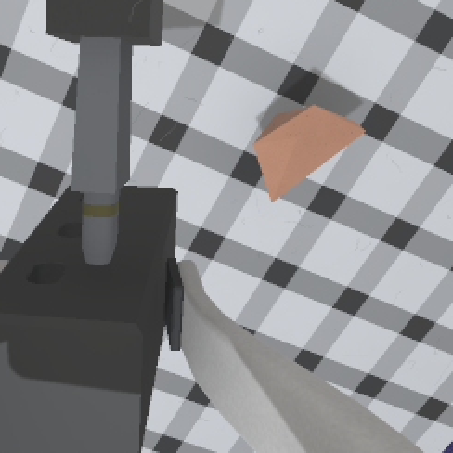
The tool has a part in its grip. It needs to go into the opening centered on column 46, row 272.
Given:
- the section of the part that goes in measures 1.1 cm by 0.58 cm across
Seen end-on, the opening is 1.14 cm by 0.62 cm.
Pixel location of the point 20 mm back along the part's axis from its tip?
(103, 150)
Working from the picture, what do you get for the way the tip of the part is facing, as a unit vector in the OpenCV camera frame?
[-0.04, 0.96, 0.29]
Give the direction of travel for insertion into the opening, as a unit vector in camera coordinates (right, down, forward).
[0.00, 0.91, 0.41]
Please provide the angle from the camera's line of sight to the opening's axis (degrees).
68.5
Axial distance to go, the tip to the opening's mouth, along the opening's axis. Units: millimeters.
3.3 mm
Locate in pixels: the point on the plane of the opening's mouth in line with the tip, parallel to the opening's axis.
(98, 276)
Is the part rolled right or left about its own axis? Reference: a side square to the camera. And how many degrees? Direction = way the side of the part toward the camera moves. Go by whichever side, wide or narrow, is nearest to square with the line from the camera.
8.6 degrees left
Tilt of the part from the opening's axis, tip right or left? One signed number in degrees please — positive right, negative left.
-2.3
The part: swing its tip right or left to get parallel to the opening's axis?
right
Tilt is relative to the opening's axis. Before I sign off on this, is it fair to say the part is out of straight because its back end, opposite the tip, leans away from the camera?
Yes
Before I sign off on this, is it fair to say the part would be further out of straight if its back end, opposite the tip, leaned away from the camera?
Yes
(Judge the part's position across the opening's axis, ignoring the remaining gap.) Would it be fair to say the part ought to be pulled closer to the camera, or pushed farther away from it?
pushed
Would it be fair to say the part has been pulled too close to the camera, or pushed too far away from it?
pulled
